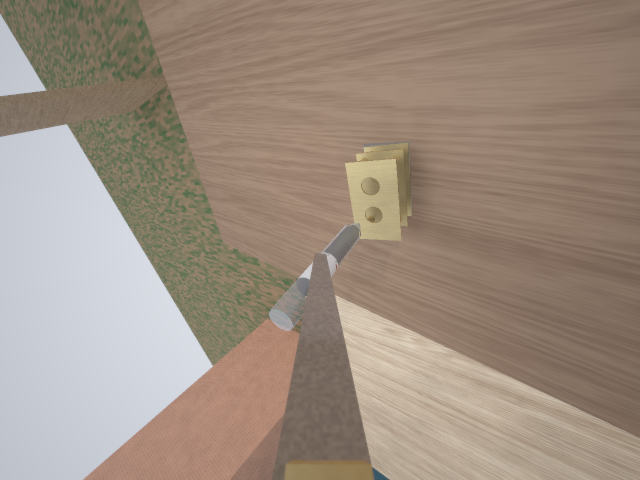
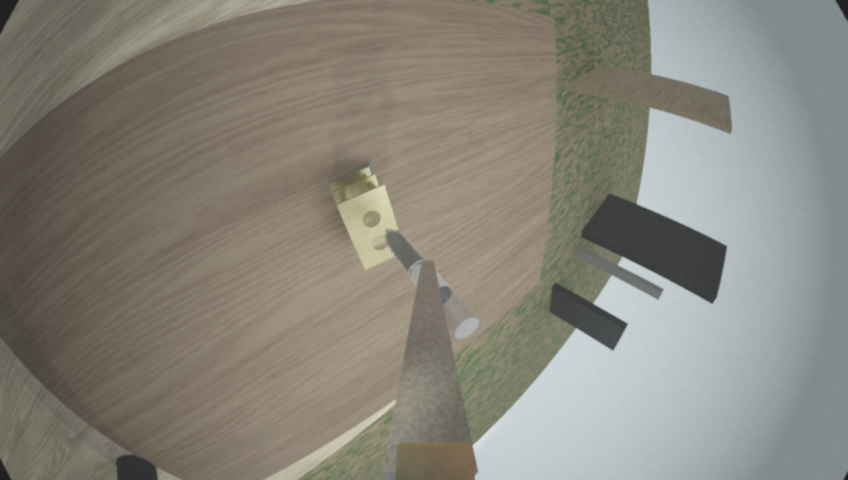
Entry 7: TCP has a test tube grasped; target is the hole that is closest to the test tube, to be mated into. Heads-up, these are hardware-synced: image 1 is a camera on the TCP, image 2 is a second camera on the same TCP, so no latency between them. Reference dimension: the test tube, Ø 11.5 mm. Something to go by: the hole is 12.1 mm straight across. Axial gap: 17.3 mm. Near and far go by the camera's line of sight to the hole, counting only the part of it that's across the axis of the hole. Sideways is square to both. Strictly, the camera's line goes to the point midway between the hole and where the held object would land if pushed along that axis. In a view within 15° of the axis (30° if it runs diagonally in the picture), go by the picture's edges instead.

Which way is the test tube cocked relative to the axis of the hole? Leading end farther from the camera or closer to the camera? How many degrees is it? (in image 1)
1° closer
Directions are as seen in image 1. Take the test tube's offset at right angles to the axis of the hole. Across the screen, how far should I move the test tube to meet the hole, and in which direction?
4.7 mm to the right
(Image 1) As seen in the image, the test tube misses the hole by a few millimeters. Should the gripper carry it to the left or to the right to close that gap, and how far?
To the right, 4.7 mm
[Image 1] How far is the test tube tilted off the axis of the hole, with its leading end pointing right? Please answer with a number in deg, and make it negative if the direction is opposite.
3
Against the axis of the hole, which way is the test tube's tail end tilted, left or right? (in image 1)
Left
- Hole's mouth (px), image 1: (373, 215)
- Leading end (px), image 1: (358, 224)
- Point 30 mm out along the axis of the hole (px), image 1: (359, 237)
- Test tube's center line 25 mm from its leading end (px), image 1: (341, 245)
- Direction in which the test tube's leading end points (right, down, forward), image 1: [0.47, -0.49, 0.73]
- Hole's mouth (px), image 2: (371, 218)
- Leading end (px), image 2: (387, 230)
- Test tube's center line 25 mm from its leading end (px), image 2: (404, 252)
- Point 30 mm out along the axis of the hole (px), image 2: (386, 242)
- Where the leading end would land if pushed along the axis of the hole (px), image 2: (379, 218)
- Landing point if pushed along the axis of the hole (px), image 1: (366, 212)
